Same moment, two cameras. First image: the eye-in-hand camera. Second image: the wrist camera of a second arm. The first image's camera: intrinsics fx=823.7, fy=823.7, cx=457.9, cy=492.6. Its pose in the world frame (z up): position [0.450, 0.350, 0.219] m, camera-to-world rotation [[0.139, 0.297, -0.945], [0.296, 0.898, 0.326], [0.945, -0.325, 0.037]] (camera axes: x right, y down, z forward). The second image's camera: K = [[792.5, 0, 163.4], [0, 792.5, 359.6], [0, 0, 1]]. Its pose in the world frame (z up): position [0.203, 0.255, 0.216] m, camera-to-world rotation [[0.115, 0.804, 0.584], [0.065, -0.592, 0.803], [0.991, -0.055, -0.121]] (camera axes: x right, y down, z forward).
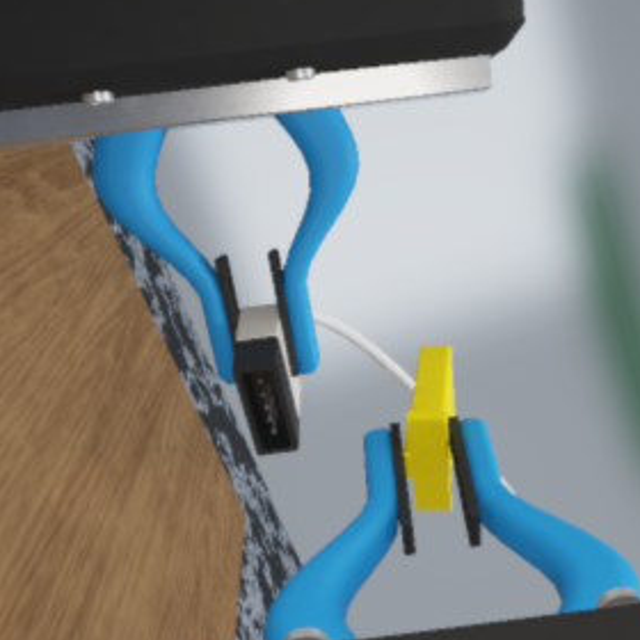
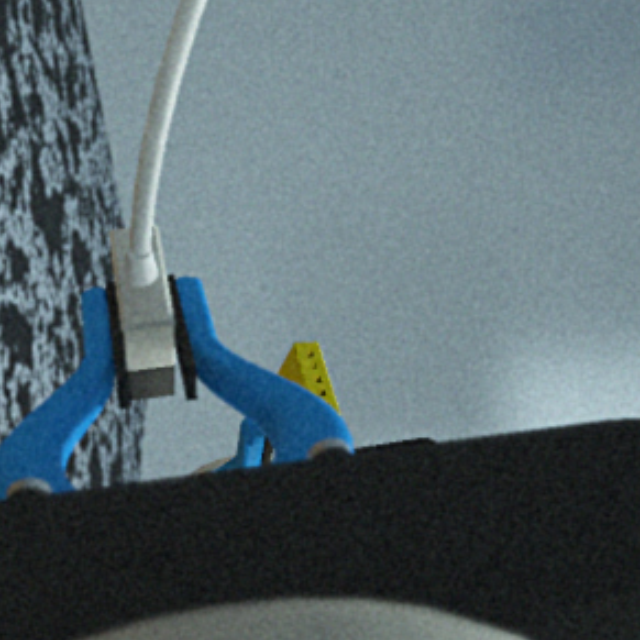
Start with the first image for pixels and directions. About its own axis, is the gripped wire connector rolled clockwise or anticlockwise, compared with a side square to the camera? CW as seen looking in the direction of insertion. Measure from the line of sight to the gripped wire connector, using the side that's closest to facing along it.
Anticlockwise
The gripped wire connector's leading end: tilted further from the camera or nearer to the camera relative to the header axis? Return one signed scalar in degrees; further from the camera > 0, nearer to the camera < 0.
-1
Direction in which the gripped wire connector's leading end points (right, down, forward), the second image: [0.16, -0.53, -0.84]
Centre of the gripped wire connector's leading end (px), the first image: (438, 387)
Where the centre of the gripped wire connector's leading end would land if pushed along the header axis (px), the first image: (433, 361)
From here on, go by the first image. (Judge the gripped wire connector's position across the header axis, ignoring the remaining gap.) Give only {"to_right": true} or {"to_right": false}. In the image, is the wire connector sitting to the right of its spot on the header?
{"to_right": true}
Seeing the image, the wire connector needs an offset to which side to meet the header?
The left
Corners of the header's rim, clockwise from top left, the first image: (239, 373), (271, 369), (292, 446), (262, 450)
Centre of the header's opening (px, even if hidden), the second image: (145, 350)
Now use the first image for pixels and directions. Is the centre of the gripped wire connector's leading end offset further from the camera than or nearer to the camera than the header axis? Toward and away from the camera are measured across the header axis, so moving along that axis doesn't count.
Nearer
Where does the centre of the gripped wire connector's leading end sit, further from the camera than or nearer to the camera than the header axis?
Nearer
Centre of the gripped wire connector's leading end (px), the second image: (317, 379)
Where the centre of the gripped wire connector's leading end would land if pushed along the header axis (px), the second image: (324, 356)
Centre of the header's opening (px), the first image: (266, 411)
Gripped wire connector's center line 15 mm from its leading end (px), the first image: (432, 438)
